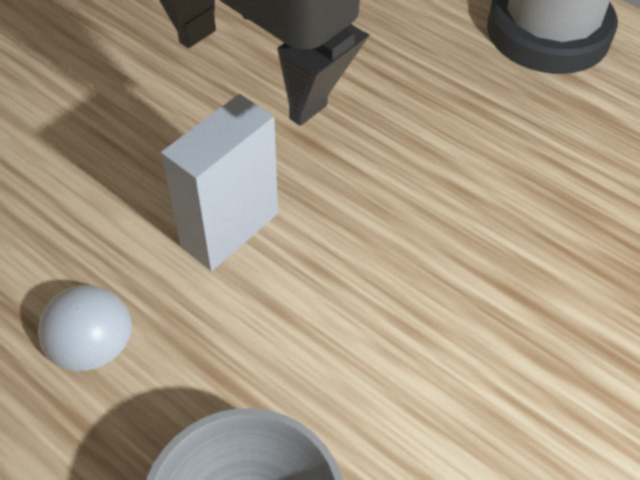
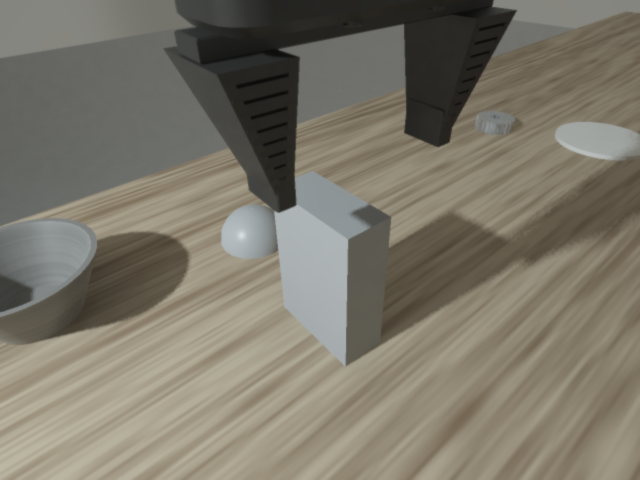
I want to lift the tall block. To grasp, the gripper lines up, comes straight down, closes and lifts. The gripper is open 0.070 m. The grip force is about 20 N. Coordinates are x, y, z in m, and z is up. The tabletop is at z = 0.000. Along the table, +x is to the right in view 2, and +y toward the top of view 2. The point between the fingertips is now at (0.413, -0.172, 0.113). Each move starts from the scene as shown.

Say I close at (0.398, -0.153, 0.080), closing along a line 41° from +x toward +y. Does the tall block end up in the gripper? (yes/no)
yes

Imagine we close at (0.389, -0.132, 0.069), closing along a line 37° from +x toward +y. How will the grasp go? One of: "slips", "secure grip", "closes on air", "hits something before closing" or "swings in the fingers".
secure grip

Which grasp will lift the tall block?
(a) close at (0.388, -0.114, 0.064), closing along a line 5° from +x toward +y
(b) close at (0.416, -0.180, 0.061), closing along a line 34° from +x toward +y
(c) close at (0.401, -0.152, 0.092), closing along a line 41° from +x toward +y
(b)

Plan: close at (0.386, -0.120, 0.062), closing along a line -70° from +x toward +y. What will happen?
A finger hits the tall block on the way in.

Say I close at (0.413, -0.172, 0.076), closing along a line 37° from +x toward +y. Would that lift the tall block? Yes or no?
Yes

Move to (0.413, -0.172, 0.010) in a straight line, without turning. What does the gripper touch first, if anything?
The tall block
